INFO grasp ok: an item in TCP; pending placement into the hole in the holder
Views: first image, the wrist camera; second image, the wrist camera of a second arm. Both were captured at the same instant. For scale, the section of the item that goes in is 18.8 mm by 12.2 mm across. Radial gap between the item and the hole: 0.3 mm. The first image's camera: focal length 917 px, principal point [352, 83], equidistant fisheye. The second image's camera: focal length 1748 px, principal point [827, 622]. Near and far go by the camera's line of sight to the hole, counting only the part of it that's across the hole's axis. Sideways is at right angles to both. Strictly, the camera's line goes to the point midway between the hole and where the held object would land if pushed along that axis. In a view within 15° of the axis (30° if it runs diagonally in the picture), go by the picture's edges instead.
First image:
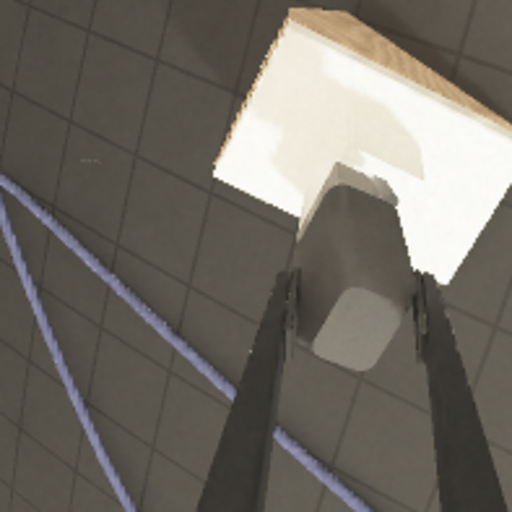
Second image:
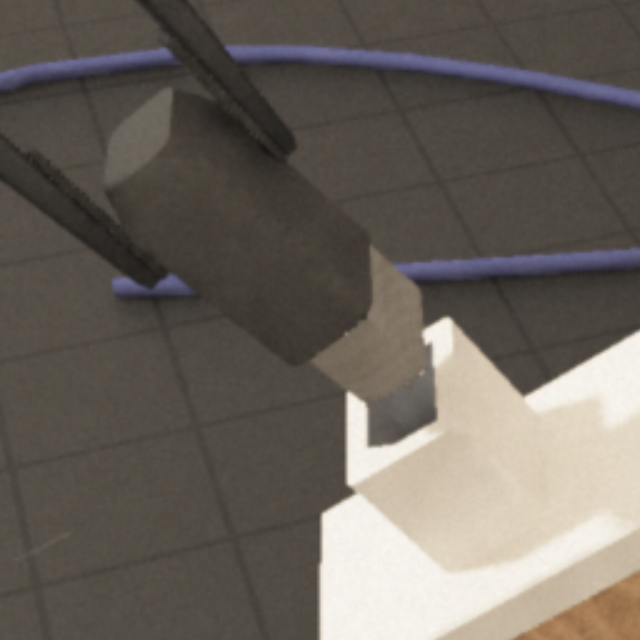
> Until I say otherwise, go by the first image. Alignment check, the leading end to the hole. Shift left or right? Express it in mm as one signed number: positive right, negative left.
+4.1
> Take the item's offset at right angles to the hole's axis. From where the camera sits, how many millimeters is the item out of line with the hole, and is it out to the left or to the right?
4.1 mm, to the left
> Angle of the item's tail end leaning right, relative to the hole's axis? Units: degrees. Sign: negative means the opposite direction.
+5
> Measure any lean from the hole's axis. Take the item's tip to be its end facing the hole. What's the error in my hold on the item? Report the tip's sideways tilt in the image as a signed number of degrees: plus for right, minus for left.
-5°
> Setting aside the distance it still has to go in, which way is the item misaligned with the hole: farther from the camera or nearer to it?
Nearer
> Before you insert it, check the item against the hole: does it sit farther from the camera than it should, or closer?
Closer
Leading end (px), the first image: [341, 208]
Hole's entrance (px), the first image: [360, 213]
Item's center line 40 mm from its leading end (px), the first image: [355, 312]
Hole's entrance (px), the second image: [400, 399]
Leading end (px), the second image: [392, 352]
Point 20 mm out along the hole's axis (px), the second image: [311, 310]
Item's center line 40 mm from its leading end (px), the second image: [173, 167]
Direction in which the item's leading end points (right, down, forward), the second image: [0.53, 0.49, 0.69]
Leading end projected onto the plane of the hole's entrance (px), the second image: [433, 393]
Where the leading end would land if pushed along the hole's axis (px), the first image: [343, 190]
